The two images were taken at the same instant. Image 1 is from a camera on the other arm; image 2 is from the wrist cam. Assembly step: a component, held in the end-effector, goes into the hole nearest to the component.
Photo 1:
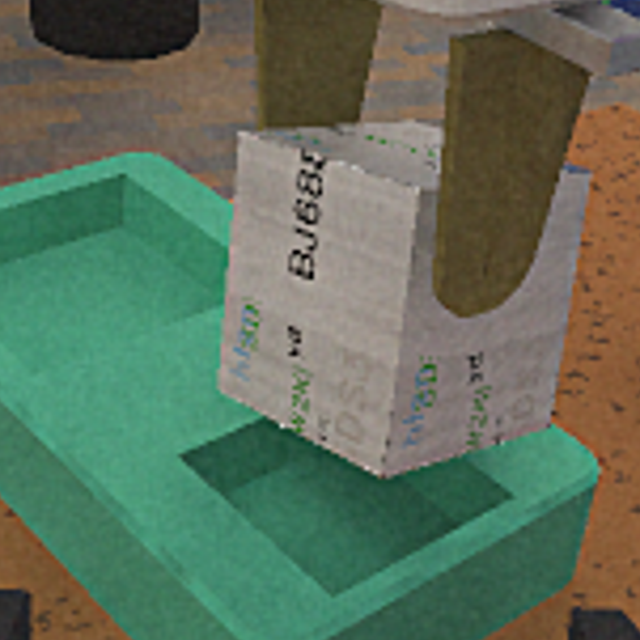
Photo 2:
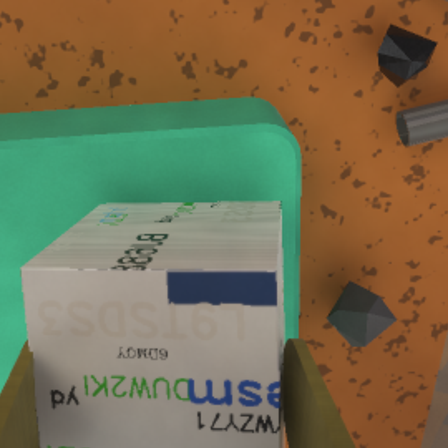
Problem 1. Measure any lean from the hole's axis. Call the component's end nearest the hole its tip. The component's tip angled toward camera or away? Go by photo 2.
away

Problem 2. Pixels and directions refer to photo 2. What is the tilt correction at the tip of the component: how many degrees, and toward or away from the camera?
11° toward the camera

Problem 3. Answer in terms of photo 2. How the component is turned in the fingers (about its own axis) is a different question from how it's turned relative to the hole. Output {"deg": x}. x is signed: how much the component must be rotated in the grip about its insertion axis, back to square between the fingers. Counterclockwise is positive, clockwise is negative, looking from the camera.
{"deg": -4}

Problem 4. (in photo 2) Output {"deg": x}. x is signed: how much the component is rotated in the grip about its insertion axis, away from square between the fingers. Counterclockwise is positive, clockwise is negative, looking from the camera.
{"deg": 4}

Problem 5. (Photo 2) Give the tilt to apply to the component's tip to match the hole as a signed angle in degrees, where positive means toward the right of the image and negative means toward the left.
-10°

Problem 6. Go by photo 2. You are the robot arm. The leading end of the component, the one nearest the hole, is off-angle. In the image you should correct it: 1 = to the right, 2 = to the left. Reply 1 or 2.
2

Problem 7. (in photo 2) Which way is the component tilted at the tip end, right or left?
Right

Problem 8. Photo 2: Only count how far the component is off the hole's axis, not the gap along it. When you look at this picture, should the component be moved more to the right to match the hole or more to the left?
right

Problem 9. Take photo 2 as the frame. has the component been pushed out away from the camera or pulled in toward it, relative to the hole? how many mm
pulled in toward the camera, 9.4 mm

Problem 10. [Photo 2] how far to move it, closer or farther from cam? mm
farther, 9.4 mm

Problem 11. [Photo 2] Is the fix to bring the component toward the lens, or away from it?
Away from the lens, 9.4 mm.
